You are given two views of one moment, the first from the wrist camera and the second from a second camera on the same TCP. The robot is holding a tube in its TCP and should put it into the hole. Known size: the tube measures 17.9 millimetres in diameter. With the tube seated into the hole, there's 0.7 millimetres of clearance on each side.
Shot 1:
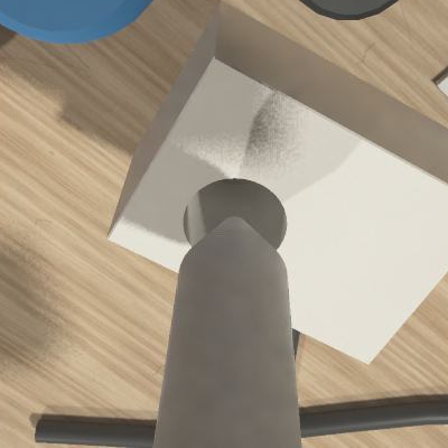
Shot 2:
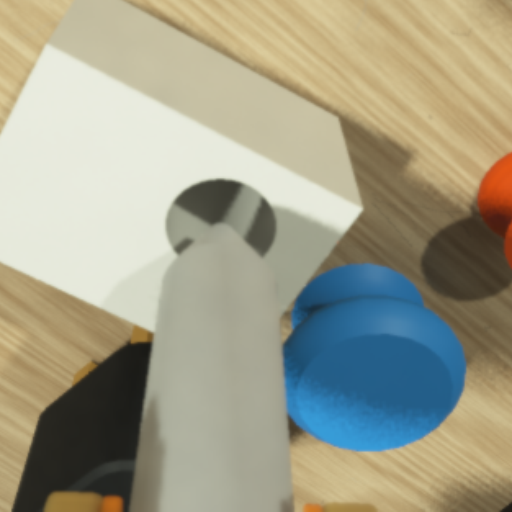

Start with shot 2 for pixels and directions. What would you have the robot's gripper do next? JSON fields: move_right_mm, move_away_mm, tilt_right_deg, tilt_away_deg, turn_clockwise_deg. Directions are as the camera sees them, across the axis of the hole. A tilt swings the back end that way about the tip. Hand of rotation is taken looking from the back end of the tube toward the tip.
{"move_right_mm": -0.1, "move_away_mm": -0.4, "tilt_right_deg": 0, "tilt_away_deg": 0, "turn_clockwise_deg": 0}
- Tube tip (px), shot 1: (234, 226)
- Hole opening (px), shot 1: (235, 224)
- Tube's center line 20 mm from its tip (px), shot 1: (232, 293)
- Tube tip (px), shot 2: (220, 233)
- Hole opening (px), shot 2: (220, 227)
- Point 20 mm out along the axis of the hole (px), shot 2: (218, 299)
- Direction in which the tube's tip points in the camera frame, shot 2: [0.03, -0.42, 0.91]
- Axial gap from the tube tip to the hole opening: 1.5 mm
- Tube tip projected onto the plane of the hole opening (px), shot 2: (221, 229)
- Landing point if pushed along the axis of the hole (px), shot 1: (234, 222)
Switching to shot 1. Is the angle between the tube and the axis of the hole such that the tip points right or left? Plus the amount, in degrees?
0.0 deg
